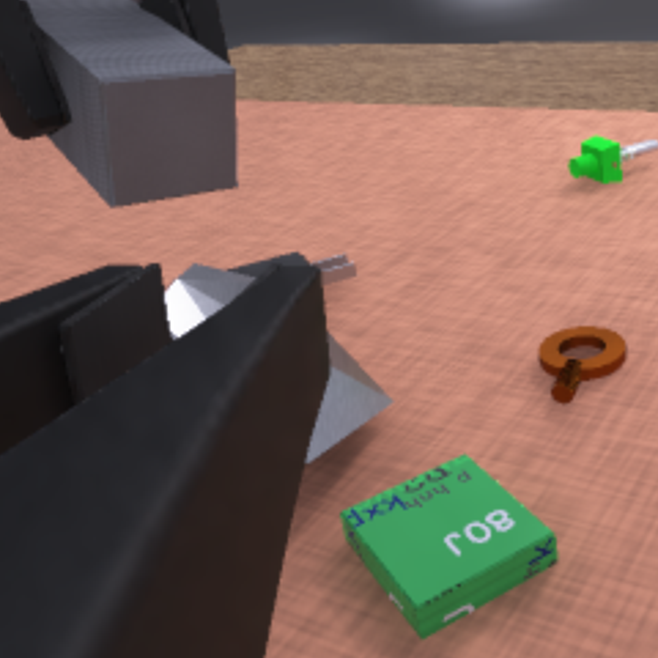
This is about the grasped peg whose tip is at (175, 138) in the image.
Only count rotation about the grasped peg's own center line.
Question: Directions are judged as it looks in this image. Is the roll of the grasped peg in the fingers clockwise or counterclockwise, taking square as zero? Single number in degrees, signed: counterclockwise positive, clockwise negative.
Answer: -5
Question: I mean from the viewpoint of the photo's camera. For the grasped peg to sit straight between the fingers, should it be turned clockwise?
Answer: no
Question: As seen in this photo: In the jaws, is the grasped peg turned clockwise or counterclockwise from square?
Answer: clockwise
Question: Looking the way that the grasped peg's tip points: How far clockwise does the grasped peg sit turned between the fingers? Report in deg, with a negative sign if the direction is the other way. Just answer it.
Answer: -5
